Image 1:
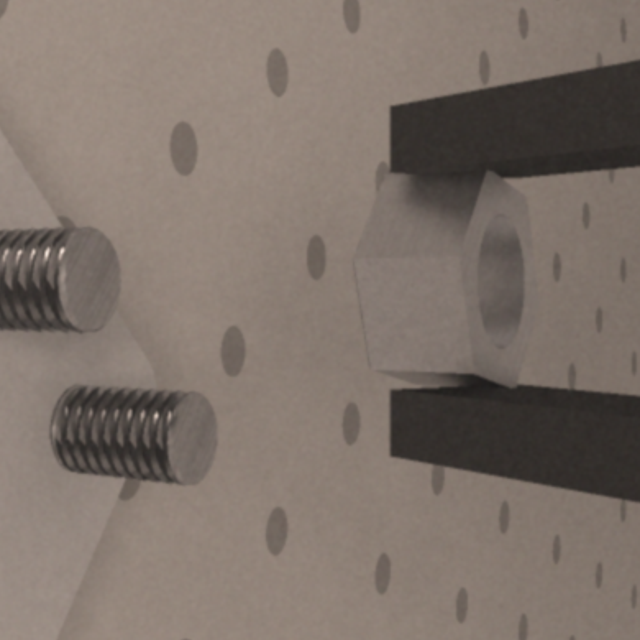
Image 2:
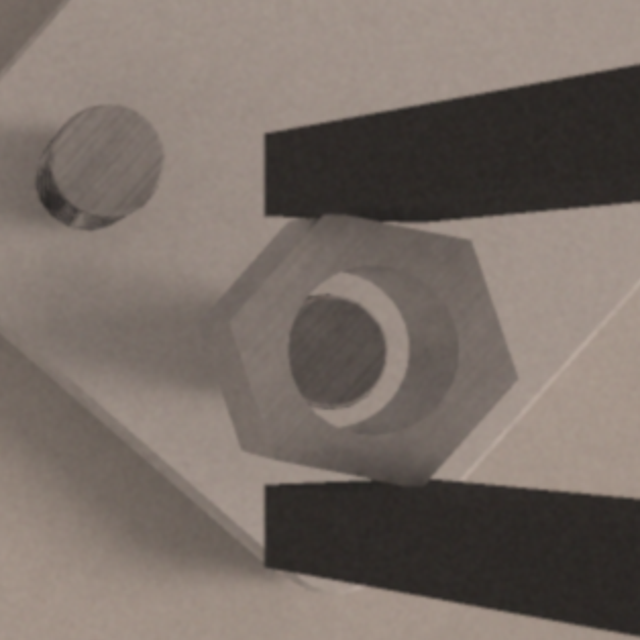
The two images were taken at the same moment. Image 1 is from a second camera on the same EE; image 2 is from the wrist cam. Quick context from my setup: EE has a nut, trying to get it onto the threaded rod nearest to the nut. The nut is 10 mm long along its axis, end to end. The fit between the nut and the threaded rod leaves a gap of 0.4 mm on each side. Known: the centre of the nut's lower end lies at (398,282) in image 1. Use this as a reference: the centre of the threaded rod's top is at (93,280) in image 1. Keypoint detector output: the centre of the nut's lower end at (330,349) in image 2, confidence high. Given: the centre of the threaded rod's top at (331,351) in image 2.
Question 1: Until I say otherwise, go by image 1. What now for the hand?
Tilt the nut's tail end 2° farther from the camera, pivoting on its leading end. Move the nut 8.7 mm closer to the camera. Then slide it straight on.
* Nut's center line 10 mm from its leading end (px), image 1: (499,281)
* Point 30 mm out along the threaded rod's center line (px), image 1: (354,279)
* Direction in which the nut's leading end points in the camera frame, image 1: [-0.76, 0.01, 0.65]
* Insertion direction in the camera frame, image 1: [-0.79, 0.00, 0.62]
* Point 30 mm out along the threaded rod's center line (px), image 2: (434,352)
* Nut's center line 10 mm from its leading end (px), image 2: (372,350)
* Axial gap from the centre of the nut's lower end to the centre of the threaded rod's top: 31.0 mm
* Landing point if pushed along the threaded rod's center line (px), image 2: (244,349)
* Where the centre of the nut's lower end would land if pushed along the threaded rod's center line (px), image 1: (136,281)
